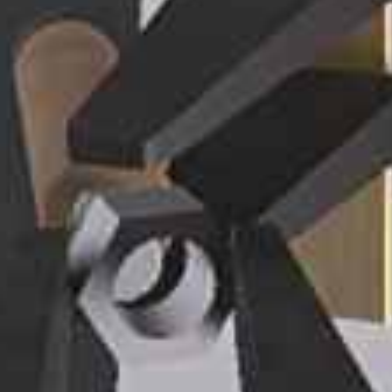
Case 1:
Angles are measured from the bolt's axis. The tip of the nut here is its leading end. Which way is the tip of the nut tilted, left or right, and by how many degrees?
Left, 10 degrees
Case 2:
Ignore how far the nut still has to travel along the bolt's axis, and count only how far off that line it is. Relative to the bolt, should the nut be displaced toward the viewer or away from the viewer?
Away from the viewer
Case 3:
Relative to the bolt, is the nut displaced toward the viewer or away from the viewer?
Toward the viewer
